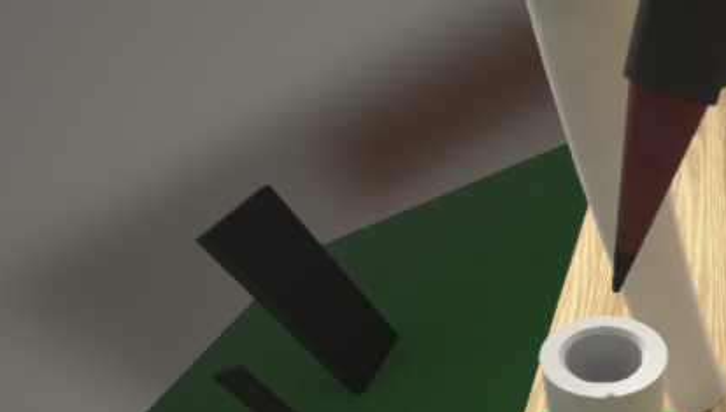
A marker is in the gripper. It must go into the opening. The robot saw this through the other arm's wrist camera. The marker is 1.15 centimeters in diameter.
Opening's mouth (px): (603, 353)
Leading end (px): (615, 291)
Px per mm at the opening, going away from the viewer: 3.9
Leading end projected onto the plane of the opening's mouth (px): (616, 355)
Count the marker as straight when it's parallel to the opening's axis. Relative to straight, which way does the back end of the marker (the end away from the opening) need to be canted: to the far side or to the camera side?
Camera side
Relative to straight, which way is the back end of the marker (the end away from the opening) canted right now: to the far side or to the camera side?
Far side
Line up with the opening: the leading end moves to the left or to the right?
Left
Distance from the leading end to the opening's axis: 2 mm
